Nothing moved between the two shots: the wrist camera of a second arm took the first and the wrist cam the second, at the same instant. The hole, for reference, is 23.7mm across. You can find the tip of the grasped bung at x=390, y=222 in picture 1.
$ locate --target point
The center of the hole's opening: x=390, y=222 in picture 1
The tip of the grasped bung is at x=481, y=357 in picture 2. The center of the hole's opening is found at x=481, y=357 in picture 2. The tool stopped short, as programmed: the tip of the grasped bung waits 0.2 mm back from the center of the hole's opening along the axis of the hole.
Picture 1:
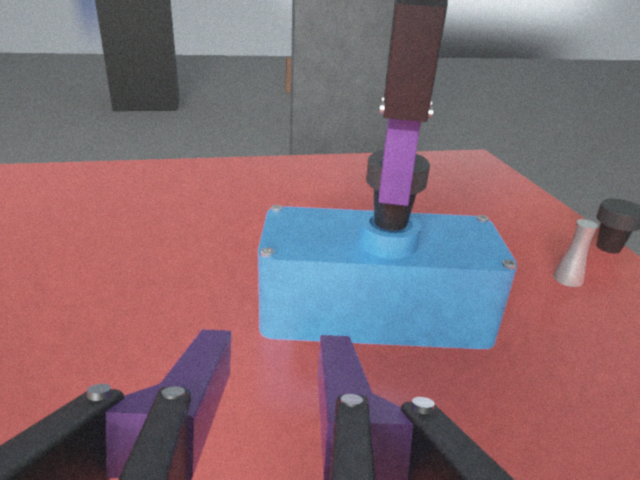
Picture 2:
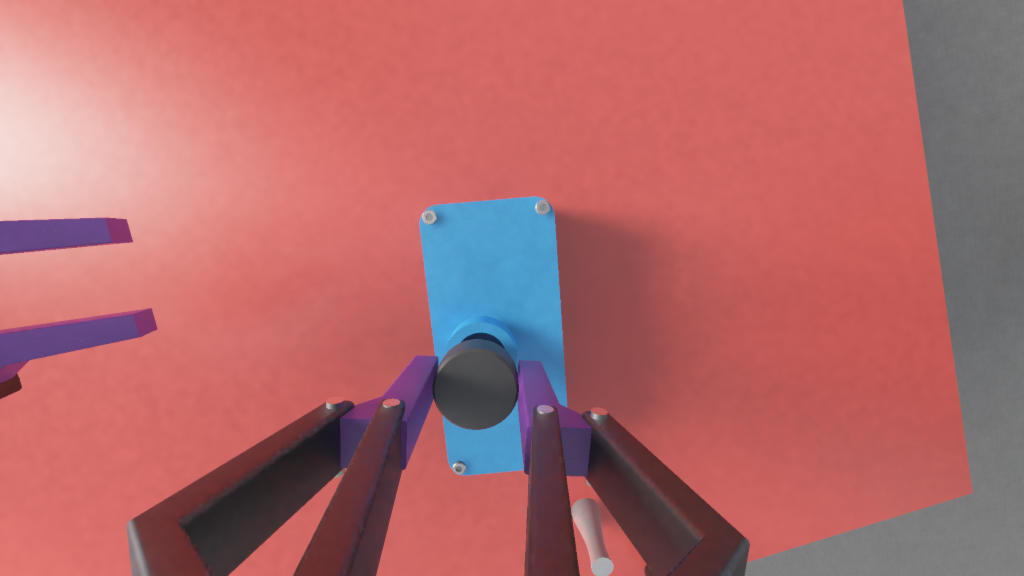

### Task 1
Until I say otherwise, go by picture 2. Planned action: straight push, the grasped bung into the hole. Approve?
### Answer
Yes. It's lined up and straight, so push it straight in.
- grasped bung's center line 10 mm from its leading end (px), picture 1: x=392, y=206
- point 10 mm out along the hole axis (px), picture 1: x=392, y=206
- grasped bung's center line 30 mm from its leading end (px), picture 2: x=476, y=383
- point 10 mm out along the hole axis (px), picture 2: x=479, y=365
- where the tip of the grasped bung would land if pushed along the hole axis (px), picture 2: x=481, y=357
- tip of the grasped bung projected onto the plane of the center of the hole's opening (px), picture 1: x=390, y=222
